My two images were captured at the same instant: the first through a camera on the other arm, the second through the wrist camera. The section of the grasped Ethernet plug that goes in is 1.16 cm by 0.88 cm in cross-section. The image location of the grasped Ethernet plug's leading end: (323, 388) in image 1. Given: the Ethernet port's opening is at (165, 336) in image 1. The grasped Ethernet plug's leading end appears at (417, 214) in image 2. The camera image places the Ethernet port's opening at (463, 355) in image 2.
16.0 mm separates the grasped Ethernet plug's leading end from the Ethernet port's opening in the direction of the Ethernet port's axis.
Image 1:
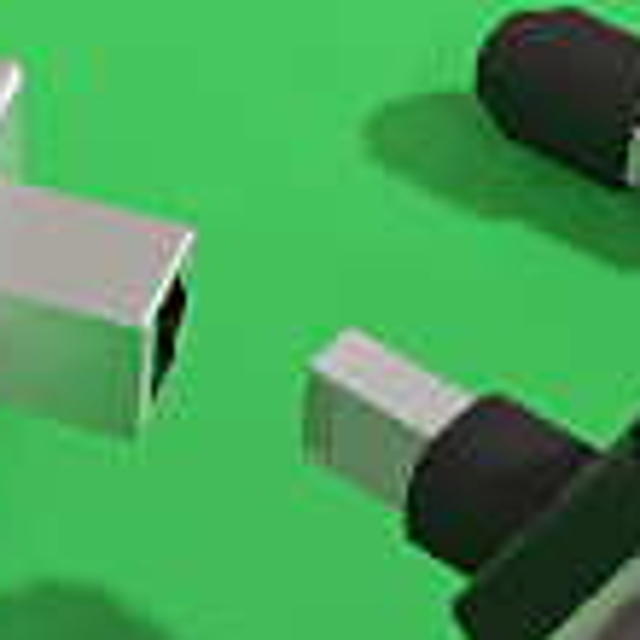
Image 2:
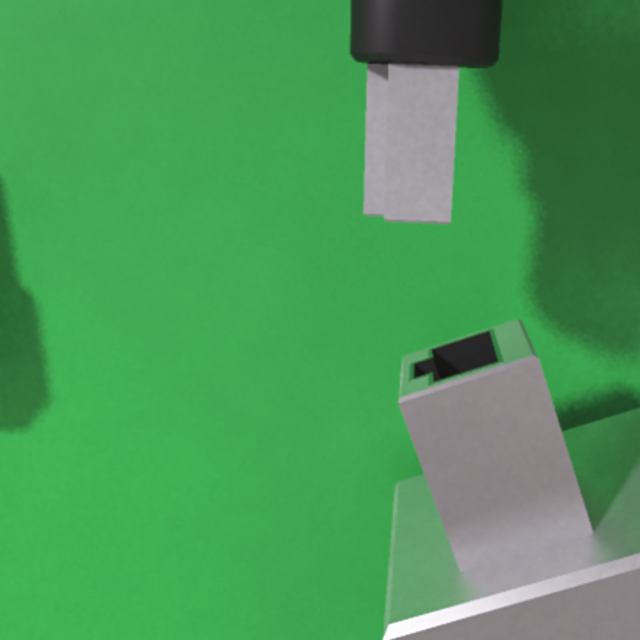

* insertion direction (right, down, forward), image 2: [0.32, 0.91, 0.26]

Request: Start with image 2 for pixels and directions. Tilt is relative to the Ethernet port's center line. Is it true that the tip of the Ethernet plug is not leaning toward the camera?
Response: Yes

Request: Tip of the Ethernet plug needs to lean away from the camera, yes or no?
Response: No

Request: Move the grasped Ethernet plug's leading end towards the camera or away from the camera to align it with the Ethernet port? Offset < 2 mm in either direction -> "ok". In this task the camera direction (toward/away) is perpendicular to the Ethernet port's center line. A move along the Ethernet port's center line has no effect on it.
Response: ok

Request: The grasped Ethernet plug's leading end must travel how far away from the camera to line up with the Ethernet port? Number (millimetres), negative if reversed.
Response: -1.1
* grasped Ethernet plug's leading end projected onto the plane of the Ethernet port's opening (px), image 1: (164, 345)
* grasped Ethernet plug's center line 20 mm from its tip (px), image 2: (426, 10)

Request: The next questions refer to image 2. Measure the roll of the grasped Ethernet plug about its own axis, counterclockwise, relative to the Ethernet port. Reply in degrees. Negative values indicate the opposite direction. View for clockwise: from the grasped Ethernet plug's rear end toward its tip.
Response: 0

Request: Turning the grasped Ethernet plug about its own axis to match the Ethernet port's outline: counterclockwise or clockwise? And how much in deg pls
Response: 0°
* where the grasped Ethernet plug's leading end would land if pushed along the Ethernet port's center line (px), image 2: (463, 352)
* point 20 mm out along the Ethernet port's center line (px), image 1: (365, 390)
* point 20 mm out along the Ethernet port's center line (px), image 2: (403, 179)
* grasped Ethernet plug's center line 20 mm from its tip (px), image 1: (493, 491)
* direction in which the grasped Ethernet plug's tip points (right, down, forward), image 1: [-0.72, -0.52, 0.47]

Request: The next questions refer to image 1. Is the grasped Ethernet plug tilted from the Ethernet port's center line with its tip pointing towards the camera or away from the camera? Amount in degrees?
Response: away, 16°

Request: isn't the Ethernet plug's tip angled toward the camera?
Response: no
